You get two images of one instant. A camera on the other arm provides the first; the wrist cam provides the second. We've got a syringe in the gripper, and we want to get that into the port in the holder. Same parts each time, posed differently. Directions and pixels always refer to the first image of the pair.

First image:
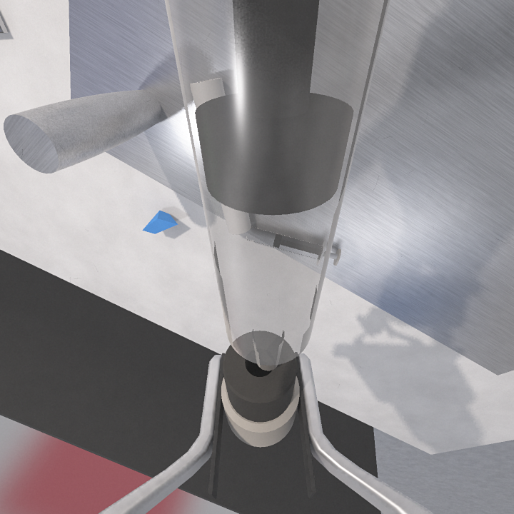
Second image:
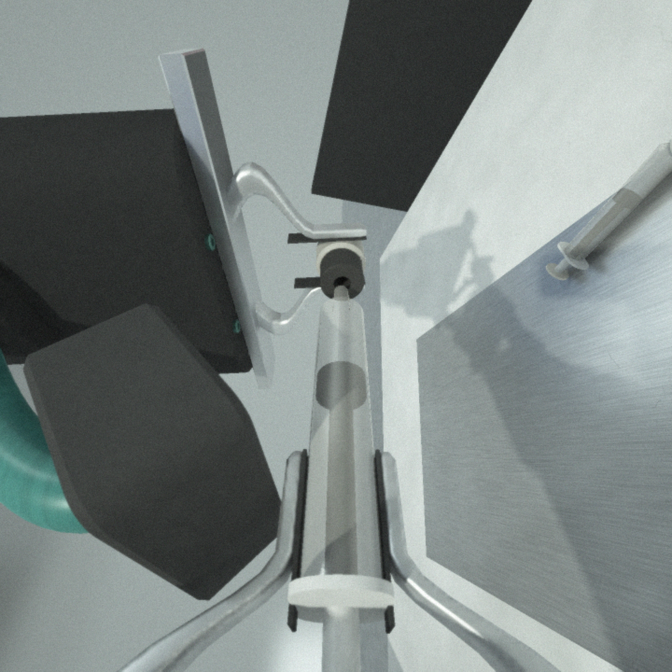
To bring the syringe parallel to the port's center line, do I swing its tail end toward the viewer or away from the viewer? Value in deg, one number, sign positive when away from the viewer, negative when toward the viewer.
2
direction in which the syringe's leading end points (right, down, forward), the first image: [0.02, 0.73, 0.69]

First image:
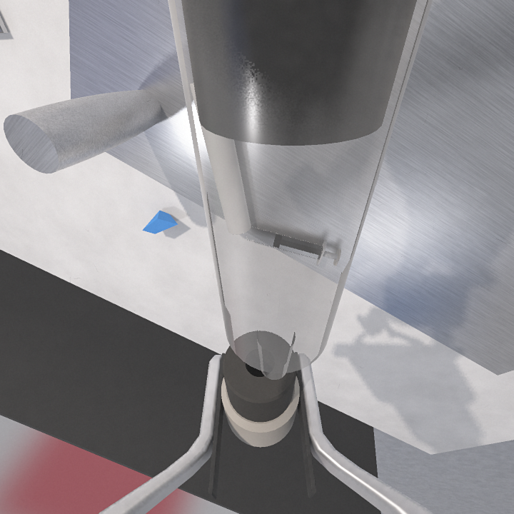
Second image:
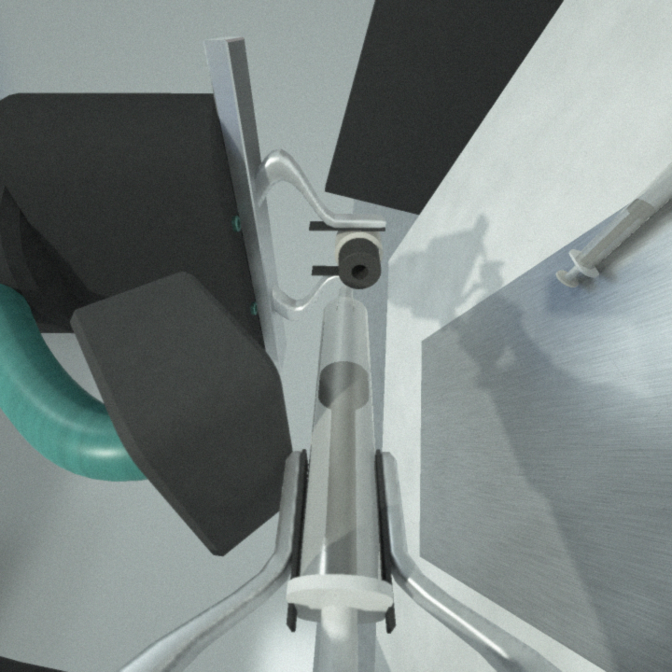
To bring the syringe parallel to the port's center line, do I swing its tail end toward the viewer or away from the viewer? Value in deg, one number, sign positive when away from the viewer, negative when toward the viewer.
1
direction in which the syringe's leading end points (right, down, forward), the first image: [0.02, 0.74, 0.67]

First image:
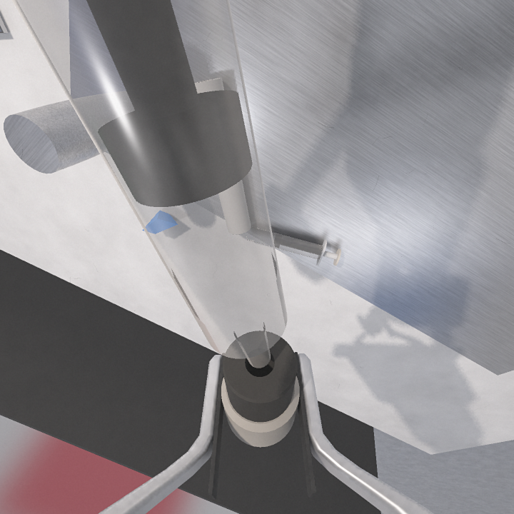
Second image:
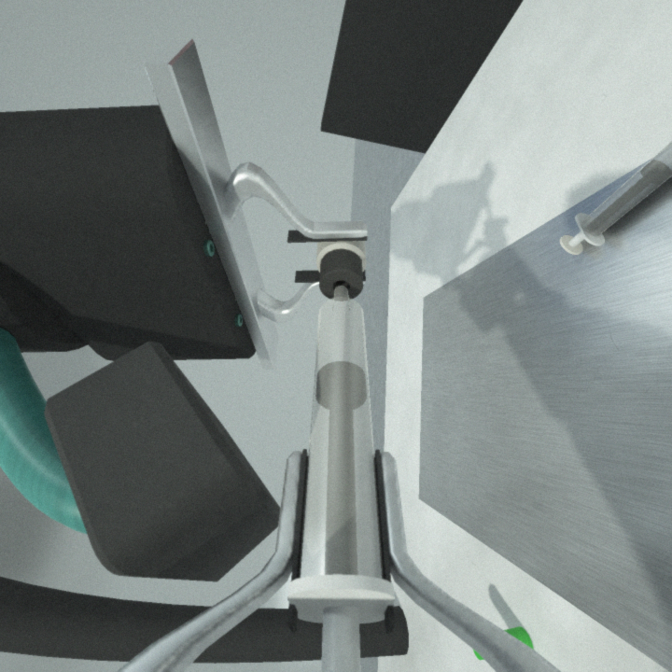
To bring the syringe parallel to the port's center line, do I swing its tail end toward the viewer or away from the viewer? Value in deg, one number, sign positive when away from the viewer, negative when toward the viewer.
0
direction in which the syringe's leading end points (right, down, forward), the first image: [0.19, 0.74, 0.65]

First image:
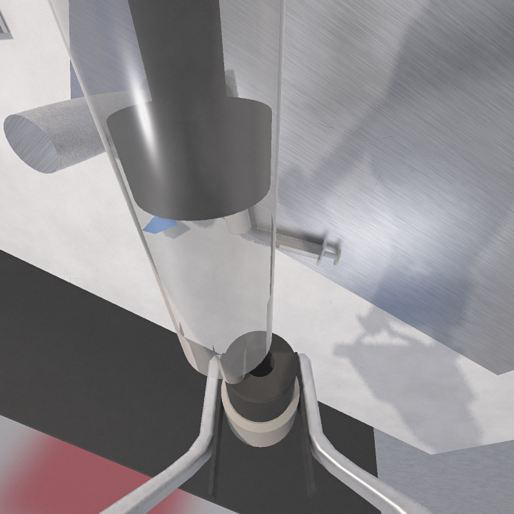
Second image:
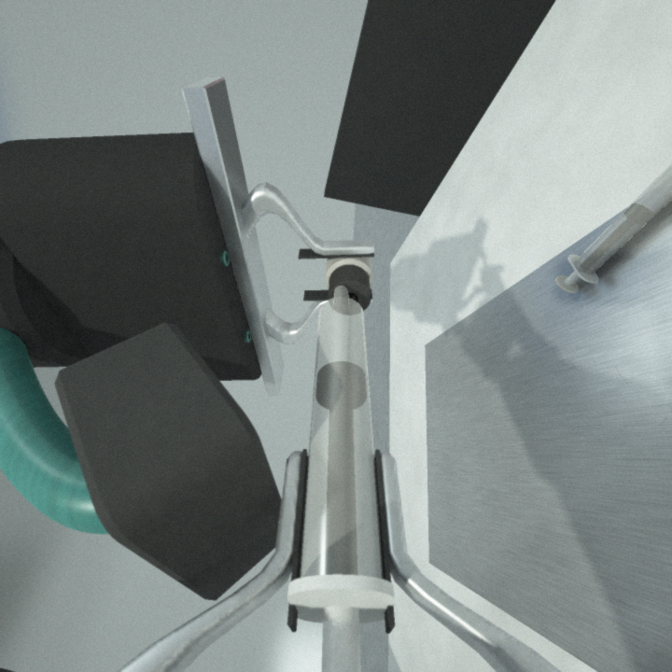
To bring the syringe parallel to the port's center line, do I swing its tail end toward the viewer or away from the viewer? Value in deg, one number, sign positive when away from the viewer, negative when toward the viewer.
0
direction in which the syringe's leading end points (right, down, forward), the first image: [0.02, 0.75, 0.66]
